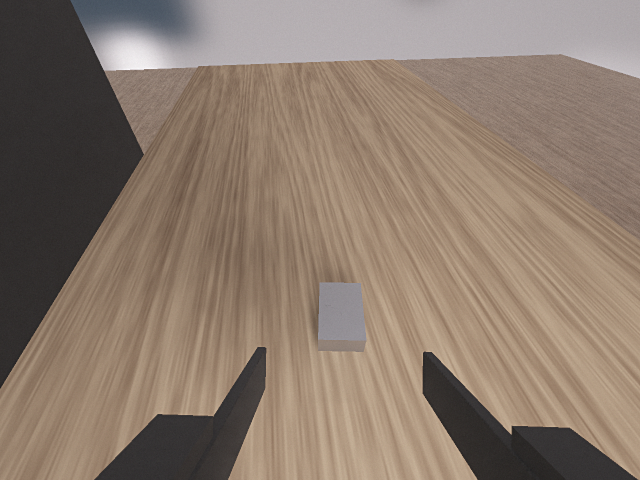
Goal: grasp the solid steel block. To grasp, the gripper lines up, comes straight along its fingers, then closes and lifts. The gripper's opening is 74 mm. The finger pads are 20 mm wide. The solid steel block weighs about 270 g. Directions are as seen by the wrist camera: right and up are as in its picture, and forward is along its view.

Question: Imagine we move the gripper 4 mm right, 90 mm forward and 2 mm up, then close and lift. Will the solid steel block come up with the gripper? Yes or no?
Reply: Yes

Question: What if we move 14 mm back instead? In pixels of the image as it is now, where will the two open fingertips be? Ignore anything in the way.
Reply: (260, 382) and (433, 387)

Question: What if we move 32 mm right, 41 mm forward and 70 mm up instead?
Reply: (330, 225) and (449, 228)
